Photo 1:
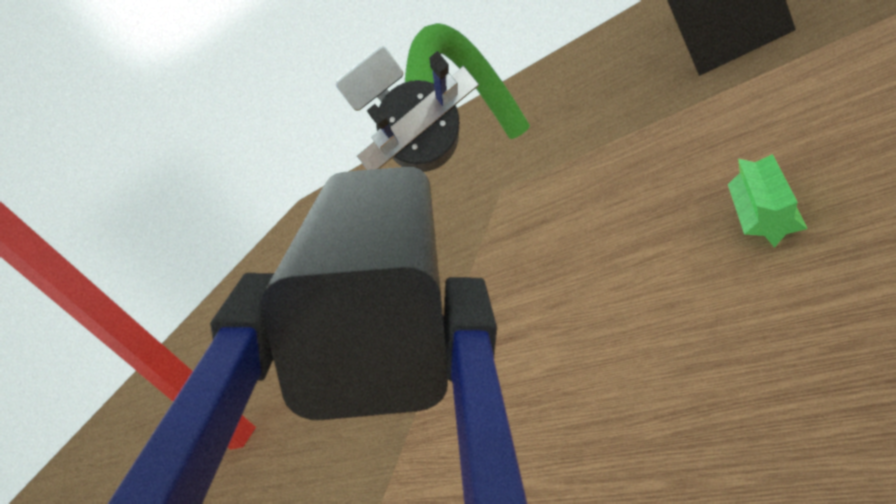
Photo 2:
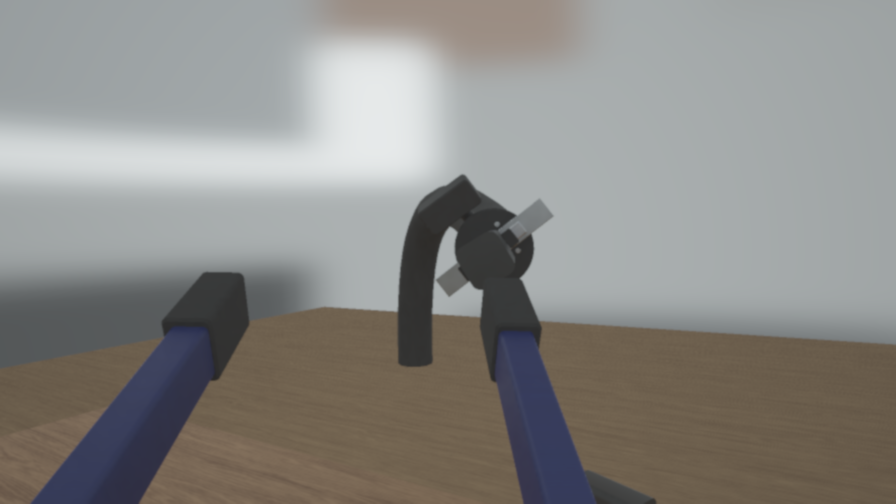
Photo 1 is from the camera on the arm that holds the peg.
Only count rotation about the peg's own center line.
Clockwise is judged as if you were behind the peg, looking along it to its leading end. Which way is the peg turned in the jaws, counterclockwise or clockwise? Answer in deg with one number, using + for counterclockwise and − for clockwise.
7
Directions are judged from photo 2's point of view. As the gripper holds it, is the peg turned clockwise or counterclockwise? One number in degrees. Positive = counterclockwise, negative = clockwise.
-7
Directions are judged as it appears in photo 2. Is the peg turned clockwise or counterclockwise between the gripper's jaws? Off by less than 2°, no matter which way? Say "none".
Clockwise
